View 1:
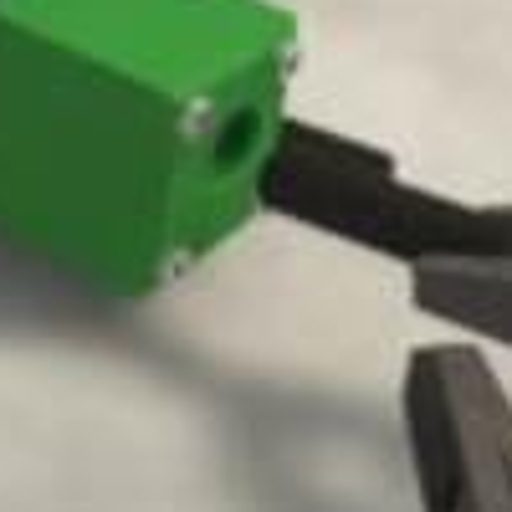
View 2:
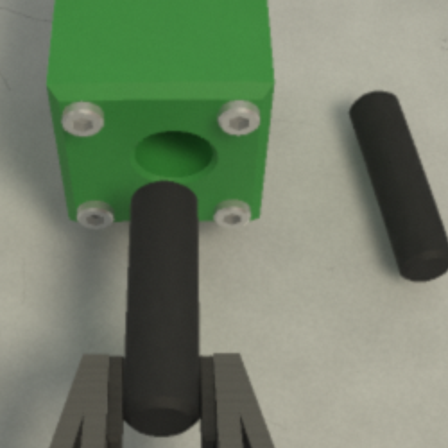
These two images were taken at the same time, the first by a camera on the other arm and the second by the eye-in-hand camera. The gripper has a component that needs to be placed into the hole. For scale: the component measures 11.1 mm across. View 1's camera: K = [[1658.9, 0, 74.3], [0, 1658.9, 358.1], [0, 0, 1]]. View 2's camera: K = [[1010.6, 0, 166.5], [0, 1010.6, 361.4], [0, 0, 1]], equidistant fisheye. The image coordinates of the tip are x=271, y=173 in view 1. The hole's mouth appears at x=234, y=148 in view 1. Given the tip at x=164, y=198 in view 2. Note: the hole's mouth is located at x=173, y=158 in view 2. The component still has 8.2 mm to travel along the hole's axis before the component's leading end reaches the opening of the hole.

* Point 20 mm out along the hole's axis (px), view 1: x=341, y=199
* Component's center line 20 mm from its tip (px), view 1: x=384, y=215
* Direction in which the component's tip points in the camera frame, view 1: [-0.78, -0.37, 0.50]
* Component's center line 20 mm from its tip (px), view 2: x=162, y=297
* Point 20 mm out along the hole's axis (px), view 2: x=174, y=259
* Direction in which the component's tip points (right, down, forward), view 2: [0.01, -0.85, 0.53]
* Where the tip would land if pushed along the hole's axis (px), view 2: x=164, y=158
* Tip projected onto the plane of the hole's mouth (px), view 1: x=228, y=152
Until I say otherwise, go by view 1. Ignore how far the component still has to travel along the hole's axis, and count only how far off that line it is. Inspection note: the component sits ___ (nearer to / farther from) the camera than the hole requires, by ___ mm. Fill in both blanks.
Nearer to, 1.3 mm
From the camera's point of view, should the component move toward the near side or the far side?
Toward the far side.
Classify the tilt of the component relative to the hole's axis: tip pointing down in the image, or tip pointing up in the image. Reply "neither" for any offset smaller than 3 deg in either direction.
Down
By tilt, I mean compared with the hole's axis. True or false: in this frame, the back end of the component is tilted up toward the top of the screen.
True
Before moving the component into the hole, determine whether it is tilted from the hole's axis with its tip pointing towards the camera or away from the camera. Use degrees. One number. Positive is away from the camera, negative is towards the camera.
+4
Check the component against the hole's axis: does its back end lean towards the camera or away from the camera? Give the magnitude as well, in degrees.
4 deg towards
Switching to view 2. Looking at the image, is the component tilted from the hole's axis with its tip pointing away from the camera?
Yes
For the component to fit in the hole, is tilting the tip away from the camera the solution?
No
